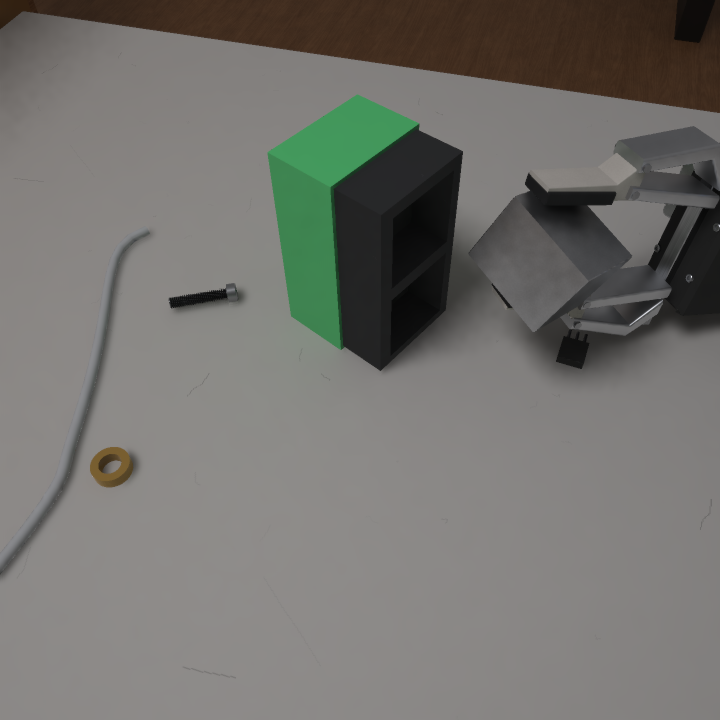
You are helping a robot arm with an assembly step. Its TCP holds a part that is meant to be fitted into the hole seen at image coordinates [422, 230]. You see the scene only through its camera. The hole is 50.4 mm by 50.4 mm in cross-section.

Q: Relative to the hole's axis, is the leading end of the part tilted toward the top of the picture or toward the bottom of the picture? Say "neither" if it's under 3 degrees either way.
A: Up

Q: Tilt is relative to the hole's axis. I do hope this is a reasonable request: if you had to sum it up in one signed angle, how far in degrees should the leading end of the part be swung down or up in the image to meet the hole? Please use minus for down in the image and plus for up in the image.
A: -20.7°

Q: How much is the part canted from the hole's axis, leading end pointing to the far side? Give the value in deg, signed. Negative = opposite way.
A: -5.9

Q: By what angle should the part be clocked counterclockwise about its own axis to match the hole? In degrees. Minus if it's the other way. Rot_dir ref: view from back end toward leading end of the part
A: 15.3

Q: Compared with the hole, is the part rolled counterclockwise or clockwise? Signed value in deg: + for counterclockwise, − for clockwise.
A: -15.3

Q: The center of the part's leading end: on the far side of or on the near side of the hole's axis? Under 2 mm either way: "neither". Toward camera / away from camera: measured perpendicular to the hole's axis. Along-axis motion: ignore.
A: Far side

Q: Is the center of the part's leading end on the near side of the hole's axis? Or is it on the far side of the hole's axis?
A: Far side

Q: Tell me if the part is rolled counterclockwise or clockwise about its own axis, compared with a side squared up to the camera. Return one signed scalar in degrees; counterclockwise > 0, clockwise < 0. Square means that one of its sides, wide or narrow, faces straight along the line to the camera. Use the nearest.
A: 33.9

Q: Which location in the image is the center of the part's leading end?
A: (514, 216)

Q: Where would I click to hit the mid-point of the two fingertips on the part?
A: (517, 242)

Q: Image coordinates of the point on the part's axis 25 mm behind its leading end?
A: (544, 250)

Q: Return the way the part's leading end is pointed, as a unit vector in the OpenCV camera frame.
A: [-0.58, -0.78, 0.22]

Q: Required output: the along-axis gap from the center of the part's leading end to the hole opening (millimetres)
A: 32.7

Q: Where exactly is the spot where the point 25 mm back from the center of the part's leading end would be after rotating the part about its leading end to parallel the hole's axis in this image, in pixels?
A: (554, 236)

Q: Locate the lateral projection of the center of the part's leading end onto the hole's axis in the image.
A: (471, 258)
